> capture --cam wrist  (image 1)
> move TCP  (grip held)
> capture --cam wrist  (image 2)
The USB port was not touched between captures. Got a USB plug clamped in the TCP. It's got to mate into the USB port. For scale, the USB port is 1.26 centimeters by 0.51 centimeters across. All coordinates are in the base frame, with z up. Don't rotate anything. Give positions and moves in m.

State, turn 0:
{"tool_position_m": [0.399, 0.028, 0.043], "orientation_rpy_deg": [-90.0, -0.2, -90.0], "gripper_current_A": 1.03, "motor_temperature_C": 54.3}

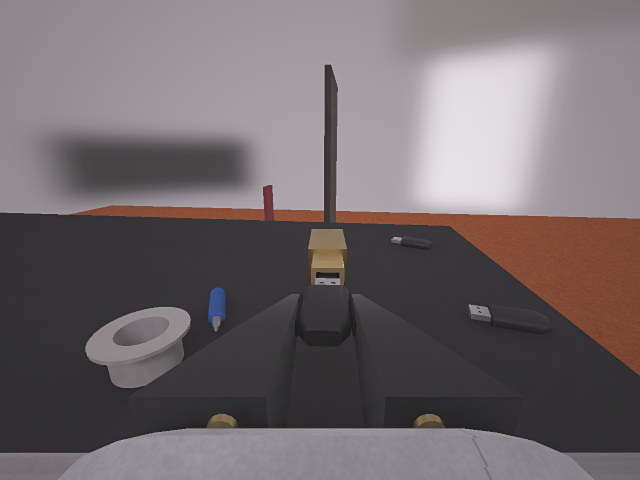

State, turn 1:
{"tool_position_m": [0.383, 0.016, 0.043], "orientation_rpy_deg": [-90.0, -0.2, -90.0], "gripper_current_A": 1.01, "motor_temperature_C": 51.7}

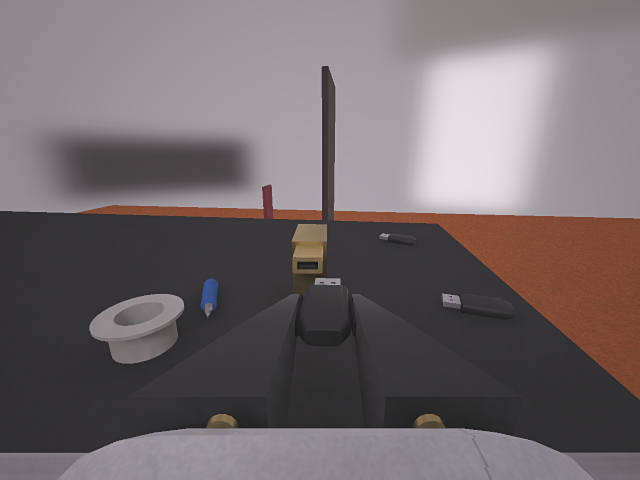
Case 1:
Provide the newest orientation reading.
[-90.0, -0.2, -90.0]

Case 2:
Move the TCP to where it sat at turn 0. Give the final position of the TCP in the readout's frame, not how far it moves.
[0.399, 0.028, 0.043]
